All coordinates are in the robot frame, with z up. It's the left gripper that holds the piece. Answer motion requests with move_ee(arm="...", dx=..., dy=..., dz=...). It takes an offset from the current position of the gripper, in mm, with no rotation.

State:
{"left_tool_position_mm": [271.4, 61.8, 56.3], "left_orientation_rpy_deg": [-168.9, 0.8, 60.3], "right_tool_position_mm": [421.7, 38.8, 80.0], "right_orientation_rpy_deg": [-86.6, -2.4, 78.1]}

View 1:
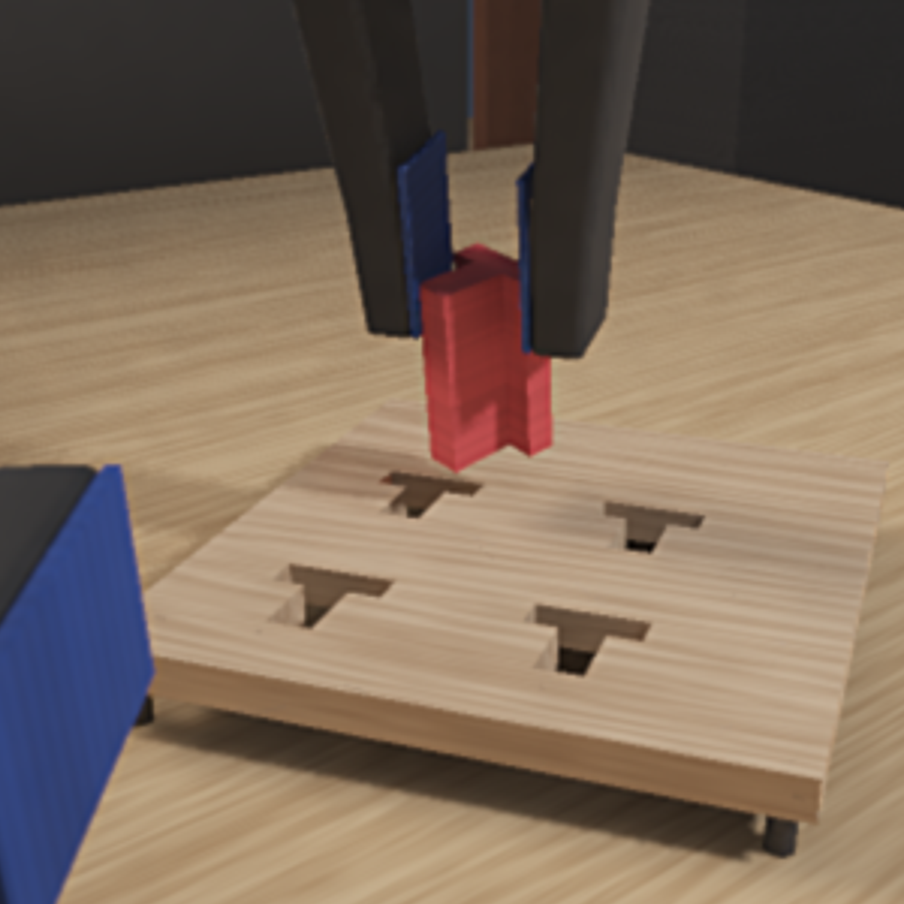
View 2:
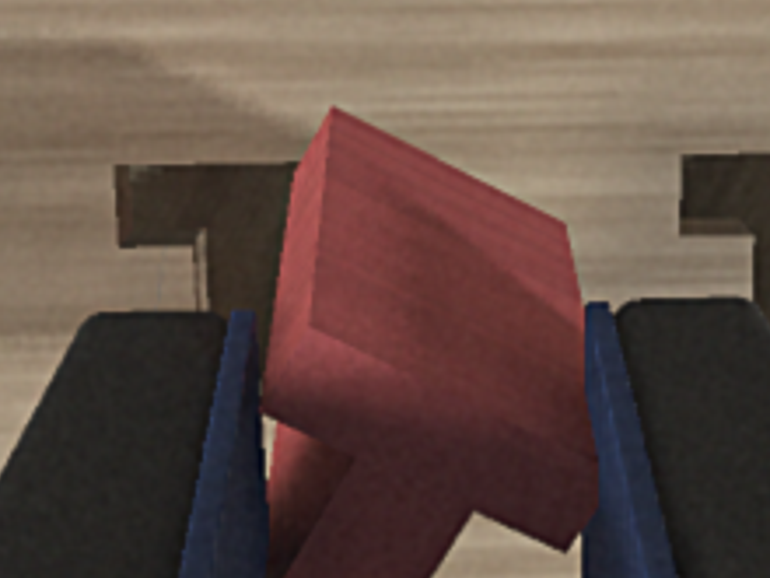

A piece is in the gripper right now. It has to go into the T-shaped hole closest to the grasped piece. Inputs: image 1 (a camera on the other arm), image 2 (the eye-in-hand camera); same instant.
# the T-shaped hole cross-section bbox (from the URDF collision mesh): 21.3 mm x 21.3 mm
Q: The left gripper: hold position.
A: move_ee(arm="left", dx=0.0, dy=0.0, dz=0.0)
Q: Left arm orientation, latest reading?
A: [-168.9, 0.8, 60.3]
